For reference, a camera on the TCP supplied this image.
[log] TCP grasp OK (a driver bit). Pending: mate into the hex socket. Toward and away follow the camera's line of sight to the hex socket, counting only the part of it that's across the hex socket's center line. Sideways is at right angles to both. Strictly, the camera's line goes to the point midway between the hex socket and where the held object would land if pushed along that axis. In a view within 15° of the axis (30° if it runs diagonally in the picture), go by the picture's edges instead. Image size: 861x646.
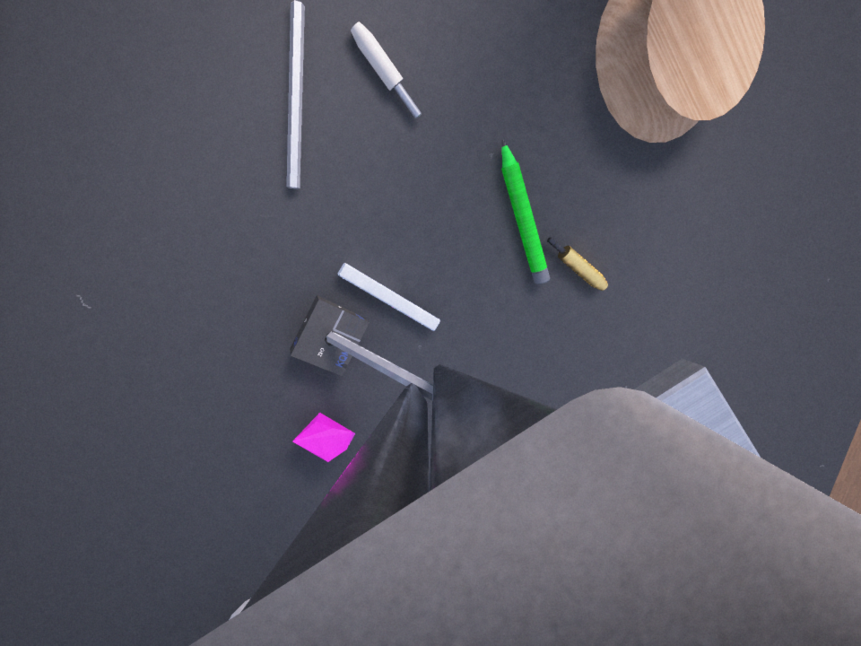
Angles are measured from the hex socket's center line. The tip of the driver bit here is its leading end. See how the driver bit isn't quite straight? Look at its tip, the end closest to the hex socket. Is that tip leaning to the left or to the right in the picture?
Left
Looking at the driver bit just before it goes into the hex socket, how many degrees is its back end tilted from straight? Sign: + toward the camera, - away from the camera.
-19°
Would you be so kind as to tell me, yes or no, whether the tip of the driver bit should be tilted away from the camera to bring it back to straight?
Yes
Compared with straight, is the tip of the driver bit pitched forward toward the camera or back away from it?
The tip is pitched forward toward the camera.
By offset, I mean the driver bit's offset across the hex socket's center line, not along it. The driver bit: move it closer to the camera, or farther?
Farther
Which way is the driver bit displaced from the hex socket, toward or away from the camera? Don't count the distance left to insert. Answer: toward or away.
toward
